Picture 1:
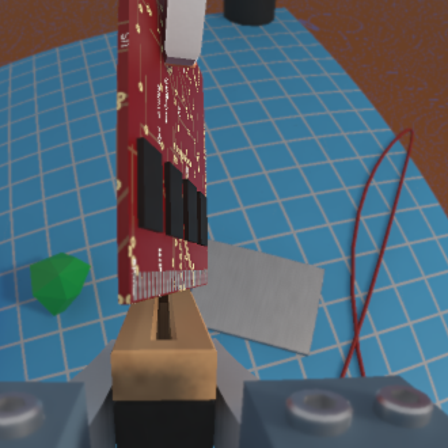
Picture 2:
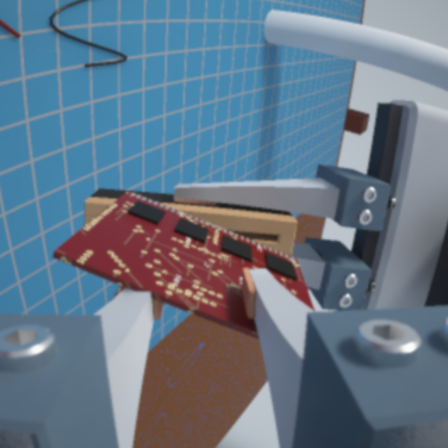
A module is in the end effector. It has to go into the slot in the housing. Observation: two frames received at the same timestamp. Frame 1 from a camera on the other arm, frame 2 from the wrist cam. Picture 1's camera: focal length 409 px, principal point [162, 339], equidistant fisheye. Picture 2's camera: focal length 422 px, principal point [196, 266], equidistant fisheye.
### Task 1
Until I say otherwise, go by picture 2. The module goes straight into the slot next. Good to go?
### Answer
Not yet. Tilt the module's back end 6 degrees right, pivoting on its leading end. Twist it 15 degrees counterclockwise, as seen from its back end. Shift the module 7.7 mm left and 2.0 mm away from the camera. Then push it straight in.
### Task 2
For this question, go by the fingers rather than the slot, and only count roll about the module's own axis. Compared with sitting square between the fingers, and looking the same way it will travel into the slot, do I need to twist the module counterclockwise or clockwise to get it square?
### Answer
counterclockwise
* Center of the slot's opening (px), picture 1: [163, 300]
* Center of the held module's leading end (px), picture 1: [179, 290]
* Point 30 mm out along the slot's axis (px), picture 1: [162, 160]
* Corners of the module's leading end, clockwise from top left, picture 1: [121, 303], [201, 284], [207, 284], [132, 304]
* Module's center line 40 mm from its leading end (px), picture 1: [175, 97]
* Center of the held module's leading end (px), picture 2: [212, 226]
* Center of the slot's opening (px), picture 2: [189, 230]
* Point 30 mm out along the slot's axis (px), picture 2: [188, 262]
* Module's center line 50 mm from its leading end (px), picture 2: [198, 289]
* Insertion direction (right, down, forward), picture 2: [0.00, -0.37, 0.93]
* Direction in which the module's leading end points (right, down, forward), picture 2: [0.10, -0.36, 0.93]
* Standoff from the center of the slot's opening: 3.3 mm
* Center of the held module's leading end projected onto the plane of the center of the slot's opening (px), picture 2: [212, 223]
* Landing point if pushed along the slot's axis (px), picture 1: [179, 307]
